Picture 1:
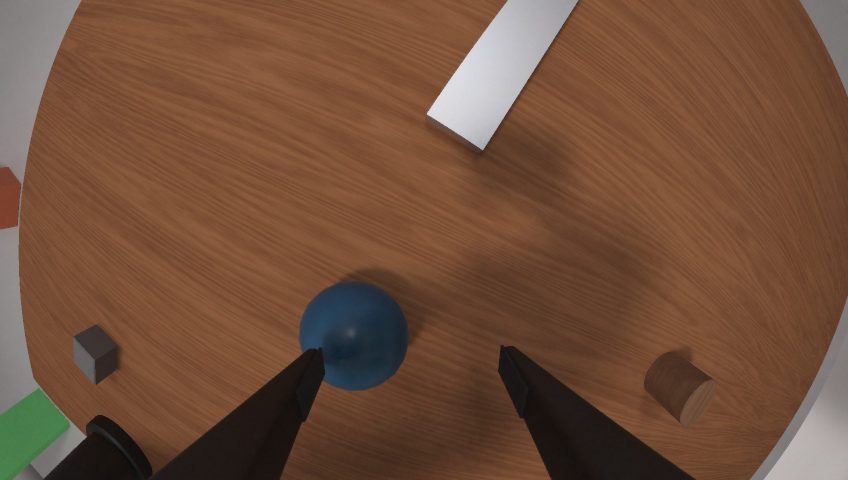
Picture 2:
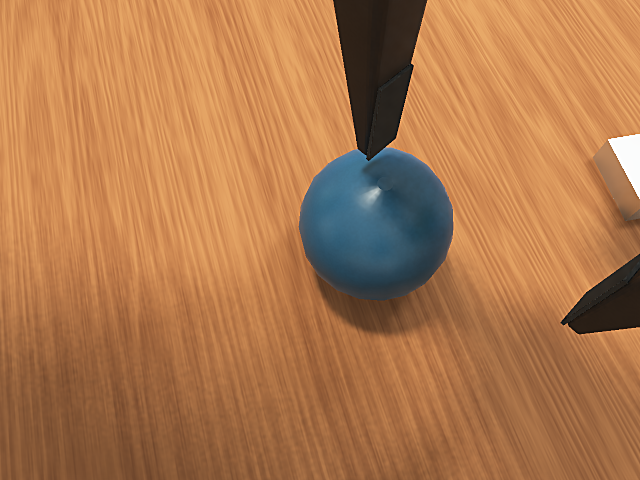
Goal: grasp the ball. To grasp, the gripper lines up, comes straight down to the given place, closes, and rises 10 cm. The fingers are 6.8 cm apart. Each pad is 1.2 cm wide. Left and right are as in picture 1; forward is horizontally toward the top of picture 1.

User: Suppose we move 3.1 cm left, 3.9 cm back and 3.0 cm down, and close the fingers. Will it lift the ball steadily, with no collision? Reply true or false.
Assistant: false

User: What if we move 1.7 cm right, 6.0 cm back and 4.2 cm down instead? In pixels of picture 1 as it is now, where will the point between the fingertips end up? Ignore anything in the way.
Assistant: [442, 412]

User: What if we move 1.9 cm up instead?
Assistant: [412, 390]

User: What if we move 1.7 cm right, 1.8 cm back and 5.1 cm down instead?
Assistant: [442, 341]

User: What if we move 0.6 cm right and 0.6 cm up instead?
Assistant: [429, 370]
